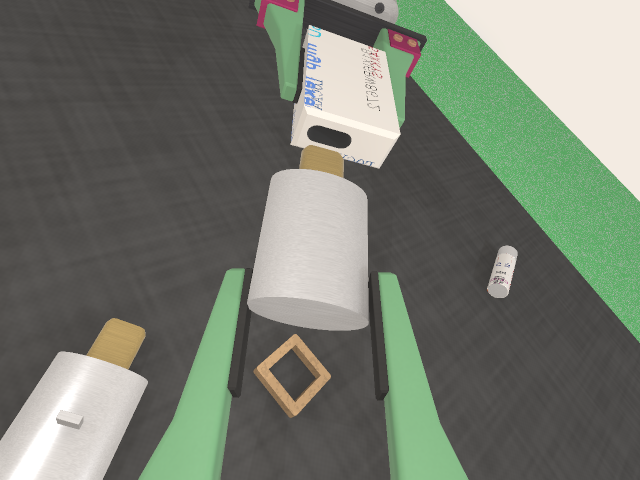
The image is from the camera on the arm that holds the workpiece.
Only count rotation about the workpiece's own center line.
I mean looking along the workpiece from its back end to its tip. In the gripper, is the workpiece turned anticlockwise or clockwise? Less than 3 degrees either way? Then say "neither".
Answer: Clockwise

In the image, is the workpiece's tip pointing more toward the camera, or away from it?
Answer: Away

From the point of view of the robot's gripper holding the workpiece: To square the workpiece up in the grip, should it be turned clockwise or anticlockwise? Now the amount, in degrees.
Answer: Anticlockwise, 15 degrees

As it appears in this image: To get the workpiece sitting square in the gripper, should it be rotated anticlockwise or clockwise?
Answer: Anticlockwise

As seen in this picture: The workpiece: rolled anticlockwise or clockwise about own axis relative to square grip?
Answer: Clockwise
